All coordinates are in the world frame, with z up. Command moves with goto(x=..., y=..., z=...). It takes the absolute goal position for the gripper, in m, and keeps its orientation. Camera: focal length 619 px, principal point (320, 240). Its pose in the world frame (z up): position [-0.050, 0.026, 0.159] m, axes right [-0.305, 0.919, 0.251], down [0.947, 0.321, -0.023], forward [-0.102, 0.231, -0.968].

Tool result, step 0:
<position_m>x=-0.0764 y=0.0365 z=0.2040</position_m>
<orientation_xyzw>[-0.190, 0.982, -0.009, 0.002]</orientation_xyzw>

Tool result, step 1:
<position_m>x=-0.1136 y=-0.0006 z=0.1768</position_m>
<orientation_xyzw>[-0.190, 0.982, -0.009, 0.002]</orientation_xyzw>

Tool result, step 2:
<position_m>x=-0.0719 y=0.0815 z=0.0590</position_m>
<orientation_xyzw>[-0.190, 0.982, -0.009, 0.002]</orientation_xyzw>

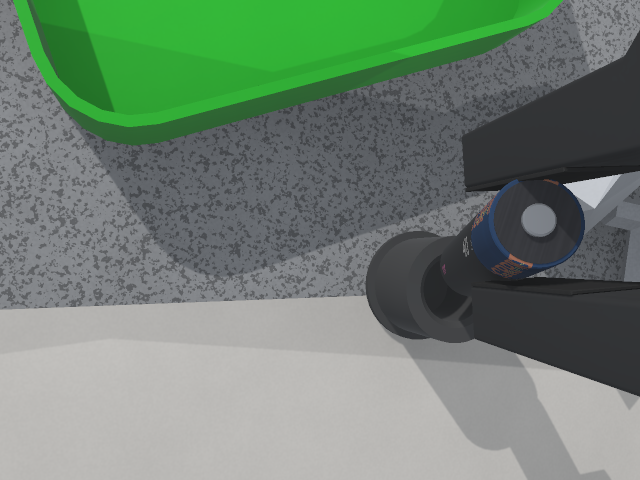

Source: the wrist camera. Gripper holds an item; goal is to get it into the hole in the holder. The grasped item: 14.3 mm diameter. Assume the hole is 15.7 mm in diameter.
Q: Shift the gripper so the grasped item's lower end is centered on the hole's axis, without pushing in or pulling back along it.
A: goto(x=-0.0662, y=0.0827, z=0.0590)
